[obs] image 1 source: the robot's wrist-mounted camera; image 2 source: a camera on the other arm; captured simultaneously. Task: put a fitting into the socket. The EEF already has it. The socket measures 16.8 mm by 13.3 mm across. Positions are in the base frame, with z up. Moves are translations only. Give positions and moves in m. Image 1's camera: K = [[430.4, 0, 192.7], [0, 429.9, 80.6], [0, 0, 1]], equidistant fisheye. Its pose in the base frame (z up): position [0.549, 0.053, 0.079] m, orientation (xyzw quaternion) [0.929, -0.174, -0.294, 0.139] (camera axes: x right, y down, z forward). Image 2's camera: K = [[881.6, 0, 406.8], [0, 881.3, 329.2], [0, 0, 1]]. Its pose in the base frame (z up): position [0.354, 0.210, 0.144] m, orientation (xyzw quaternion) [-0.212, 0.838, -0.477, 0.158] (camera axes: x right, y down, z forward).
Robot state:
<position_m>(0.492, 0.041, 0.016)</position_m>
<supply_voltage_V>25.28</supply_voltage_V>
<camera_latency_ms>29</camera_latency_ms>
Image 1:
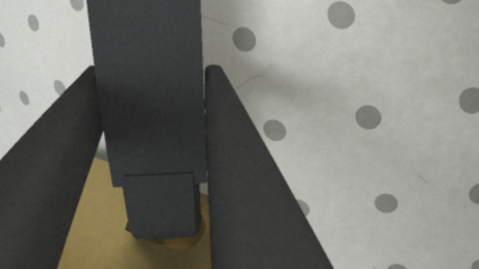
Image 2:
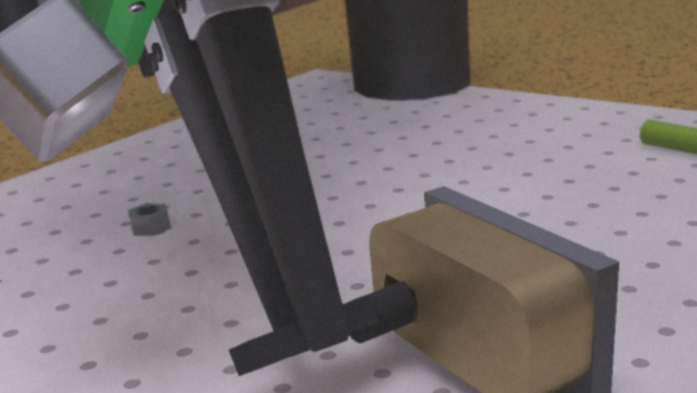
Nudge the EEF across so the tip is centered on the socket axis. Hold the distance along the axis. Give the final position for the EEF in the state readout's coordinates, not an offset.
(0.492, 0.041, 0.016)
